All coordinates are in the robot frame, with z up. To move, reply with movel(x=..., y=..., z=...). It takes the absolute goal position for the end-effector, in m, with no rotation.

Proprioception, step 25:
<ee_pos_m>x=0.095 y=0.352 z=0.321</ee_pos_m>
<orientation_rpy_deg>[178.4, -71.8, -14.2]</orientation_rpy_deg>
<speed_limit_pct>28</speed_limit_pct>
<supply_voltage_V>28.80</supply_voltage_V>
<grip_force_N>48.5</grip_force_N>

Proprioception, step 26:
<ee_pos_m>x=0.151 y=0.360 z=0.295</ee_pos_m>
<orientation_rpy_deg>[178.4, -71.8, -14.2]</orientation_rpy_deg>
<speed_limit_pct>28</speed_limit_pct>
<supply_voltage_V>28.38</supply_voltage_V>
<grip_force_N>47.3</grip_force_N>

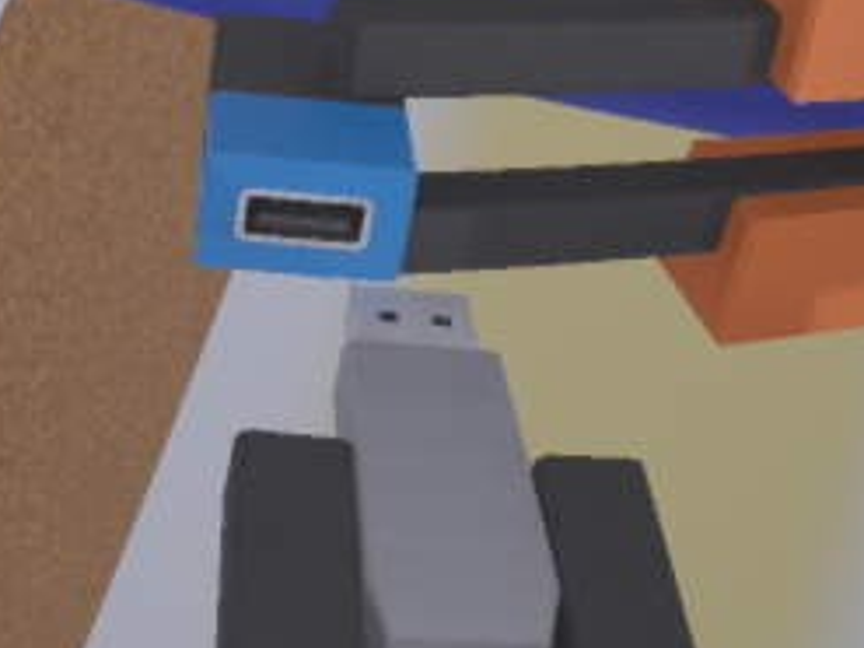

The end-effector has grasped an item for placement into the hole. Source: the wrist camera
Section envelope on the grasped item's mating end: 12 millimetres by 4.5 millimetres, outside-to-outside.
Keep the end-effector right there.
movel(x=0.151, y=0.360, z=0.295)
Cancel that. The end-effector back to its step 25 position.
movel(x=0.095, y=0.352, z=0.321)
